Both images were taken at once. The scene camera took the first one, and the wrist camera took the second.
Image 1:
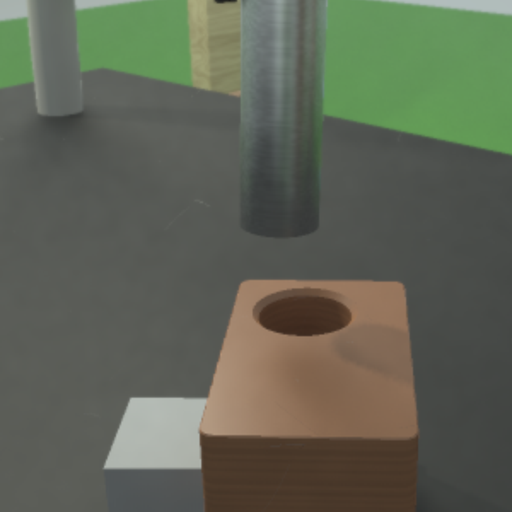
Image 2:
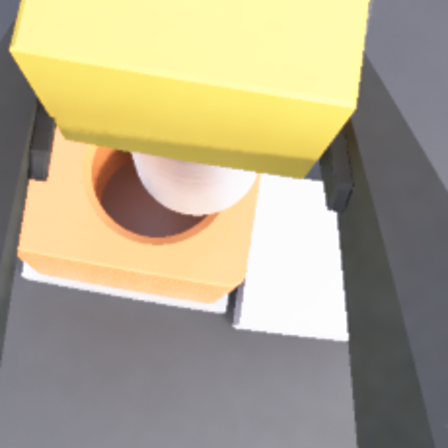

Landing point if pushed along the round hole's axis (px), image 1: [281, 309]
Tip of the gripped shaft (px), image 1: [279, 224]
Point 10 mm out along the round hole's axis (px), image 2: [158, 161]
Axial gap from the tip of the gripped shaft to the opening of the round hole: 30.1 mm
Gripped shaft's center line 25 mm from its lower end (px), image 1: [281, 147]
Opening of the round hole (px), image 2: [157, 170]
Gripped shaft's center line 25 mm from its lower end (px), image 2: [198, 127]
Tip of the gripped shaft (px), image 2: [197, 152]
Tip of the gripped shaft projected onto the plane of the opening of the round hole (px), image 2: [190, 180]
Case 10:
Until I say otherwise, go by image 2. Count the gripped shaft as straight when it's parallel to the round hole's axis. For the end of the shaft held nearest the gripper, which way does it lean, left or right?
left
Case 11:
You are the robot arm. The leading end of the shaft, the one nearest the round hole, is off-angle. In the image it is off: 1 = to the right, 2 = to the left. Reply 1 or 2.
1
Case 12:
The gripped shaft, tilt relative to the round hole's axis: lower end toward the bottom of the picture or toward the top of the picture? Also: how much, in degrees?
2 deg up
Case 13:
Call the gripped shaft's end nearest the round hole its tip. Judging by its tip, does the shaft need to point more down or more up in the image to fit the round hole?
down
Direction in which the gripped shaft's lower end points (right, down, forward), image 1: [-0.04, 0.94, 0.34]
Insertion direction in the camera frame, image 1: [0.00, 0.93, 0.37]
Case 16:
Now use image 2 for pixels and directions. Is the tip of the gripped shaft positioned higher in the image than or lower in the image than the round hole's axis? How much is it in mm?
2.2 mm lower
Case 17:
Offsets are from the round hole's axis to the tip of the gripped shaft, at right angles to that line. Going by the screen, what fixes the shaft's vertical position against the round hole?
Bring it higher
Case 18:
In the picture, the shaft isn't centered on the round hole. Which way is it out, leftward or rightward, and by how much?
Rightward, 7.6 mm
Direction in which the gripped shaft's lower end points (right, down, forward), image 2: [-0.03, 0.31, 0.95]
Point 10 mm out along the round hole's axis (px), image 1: [304, 283]
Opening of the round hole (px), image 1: [305, 310]
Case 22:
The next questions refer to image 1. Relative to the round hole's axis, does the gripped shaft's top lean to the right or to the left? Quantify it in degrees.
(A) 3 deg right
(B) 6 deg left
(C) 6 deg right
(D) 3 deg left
A
